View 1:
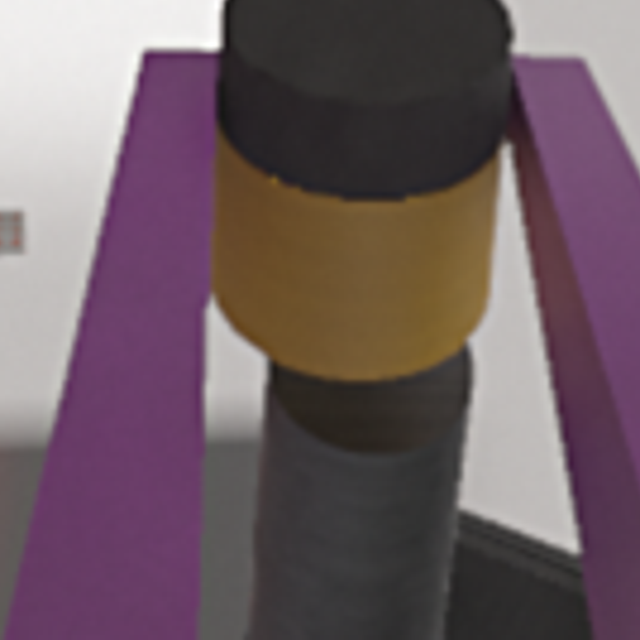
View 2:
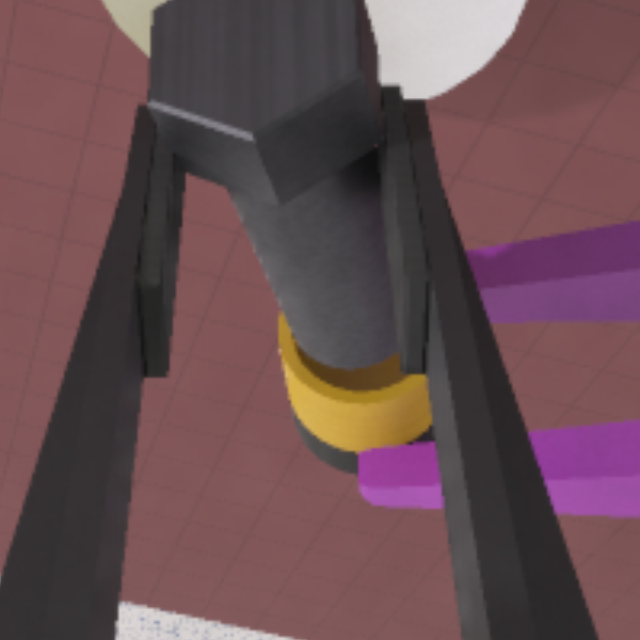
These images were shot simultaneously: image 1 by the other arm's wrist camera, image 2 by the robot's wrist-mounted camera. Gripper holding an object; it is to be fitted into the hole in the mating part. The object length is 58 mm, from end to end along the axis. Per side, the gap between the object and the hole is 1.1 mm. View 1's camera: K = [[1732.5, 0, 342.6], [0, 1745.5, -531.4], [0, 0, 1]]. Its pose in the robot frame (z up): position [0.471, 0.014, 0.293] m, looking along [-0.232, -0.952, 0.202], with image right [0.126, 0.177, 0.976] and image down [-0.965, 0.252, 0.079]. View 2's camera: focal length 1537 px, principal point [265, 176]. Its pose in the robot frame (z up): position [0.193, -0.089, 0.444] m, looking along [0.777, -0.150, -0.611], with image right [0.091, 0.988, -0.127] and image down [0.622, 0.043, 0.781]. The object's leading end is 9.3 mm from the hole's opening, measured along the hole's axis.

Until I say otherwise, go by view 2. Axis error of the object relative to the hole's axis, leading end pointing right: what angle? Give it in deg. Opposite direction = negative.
8
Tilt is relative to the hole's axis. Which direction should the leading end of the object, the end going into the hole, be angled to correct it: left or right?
left
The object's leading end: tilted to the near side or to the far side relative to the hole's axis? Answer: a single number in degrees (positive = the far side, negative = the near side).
-1
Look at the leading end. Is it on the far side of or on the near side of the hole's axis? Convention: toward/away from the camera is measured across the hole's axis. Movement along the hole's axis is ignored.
near side
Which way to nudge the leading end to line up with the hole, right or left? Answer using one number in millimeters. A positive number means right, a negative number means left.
0.8
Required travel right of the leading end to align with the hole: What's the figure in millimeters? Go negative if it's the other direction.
0.8
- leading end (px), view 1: [370, 360]
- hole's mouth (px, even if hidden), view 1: [349, 272]
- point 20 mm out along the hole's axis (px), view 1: [335, 471]
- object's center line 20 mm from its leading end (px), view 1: [354, 526]
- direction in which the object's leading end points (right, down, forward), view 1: [0.07, -0.93, -0.37]
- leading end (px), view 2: [354, 308]
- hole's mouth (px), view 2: [362, 326]
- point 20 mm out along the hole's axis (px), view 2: [355, 251]
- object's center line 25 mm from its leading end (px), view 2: [316, 207]
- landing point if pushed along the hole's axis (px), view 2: [358, 342]
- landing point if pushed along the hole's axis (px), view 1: [377, 266]
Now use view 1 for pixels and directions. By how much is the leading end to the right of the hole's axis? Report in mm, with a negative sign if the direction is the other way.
2.3
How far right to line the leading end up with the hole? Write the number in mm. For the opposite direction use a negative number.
-2.3
